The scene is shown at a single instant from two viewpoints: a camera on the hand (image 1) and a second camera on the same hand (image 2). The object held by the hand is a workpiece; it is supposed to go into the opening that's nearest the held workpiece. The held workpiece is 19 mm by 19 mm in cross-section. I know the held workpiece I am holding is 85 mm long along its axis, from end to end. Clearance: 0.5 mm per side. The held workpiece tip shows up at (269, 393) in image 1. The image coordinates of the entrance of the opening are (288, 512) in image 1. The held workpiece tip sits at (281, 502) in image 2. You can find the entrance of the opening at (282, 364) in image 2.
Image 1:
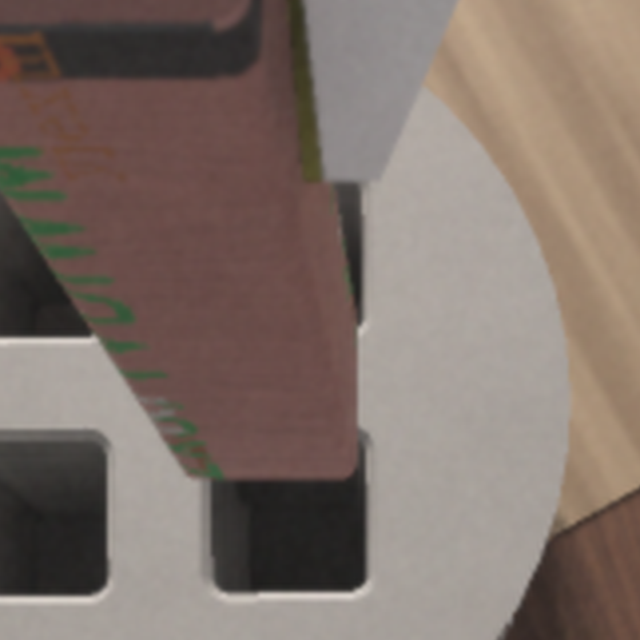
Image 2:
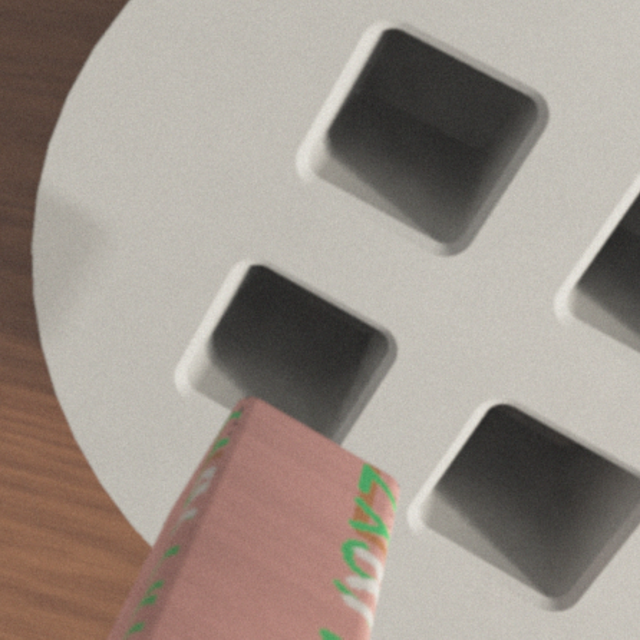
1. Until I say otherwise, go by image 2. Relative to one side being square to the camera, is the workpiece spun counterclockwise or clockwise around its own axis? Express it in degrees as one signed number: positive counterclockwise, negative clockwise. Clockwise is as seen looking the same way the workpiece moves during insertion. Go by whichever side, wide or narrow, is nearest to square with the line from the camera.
-12

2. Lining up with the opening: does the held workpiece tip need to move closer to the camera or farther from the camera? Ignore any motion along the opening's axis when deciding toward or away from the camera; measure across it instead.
Closer

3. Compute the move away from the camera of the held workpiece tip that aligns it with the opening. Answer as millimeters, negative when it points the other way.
-1

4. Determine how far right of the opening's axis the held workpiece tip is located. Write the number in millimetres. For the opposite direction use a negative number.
7

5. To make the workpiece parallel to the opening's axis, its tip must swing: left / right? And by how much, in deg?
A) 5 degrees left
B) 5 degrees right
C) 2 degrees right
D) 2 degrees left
C

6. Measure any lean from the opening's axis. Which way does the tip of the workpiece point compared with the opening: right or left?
Left
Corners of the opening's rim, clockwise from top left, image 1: (208, 435), (365, 433), (367, 590), (210, 592)
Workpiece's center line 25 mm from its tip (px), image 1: (236, 303)
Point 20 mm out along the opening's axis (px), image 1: (273, 475)
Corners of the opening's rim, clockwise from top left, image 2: (248, 260), (394, 343), (315, 466), (177, 385)
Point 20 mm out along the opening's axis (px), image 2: (245, 431)
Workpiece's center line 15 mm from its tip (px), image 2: (256, 572)
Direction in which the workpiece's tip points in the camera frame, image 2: [0.35, -0.31, 0.88]
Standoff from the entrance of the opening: 29 mm
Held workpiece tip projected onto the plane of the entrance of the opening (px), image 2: (329, 396)
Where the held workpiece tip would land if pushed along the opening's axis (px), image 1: (292, 459)
